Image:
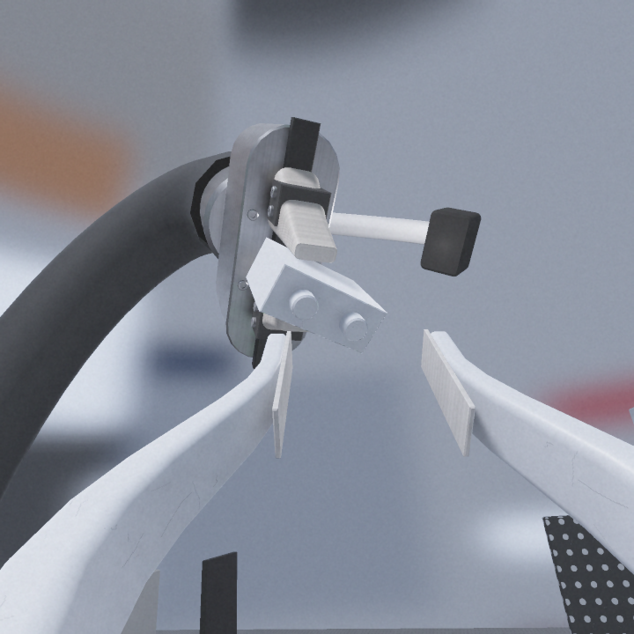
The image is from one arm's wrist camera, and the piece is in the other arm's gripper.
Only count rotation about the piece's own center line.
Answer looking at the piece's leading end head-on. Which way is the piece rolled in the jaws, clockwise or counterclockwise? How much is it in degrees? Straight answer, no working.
clockwise, 18.6 degrees

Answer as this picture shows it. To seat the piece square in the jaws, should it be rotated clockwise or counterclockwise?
counterclockwise

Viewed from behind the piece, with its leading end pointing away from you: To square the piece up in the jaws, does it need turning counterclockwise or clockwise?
clockwise
